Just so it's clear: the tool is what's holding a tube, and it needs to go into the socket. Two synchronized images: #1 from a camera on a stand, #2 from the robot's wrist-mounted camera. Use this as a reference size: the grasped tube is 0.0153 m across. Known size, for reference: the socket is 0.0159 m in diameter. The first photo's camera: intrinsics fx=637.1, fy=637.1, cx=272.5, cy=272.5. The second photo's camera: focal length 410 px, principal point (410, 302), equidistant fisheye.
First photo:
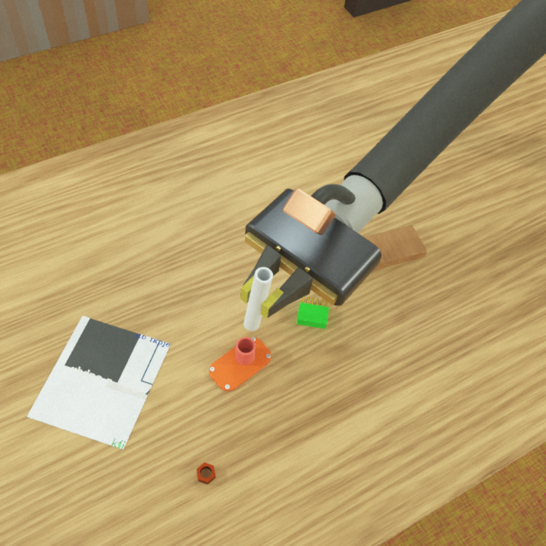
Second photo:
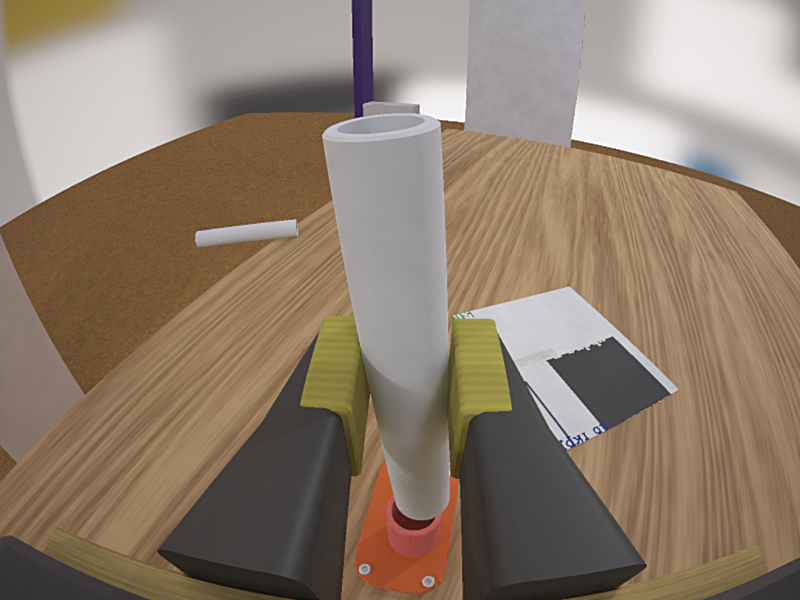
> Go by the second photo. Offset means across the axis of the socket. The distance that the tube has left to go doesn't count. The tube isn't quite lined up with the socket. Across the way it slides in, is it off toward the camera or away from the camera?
toward

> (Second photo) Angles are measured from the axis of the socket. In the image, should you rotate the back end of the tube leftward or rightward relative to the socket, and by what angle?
Rightward, 5°

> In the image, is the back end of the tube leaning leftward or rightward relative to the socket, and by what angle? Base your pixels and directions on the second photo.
Leftward, 5°

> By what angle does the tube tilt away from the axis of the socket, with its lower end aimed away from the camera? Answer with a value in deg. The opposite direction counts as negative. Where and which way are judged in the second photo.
0

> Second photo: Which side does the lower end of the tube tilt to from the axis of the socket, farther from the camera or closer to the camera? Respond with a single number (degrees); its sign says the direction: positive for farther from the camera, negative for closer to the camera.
0
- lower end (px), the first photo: (251, 323)
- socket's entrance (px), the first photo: (245, 345)
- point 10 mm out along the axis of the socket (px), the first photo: (246, 341)
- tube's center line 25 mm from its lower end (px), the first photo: (254, 312)
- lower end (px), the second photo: (422, 495)
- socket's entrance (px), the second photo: (414, 510)
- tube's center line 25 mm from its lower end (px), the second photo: (416, 448)
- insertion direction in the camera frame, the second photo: [-0.01, 0.81, 0.59]
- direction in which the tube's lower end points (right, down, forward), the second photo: [0.07, 0.80, 0.59]
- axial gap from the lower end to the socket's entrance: 30.3 mm
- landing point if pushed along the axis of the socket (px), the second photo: (419, 534)
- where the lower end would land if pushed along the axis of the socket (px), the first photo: (250, 338)

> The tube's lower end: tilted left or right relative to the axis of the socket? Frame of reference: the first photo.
left
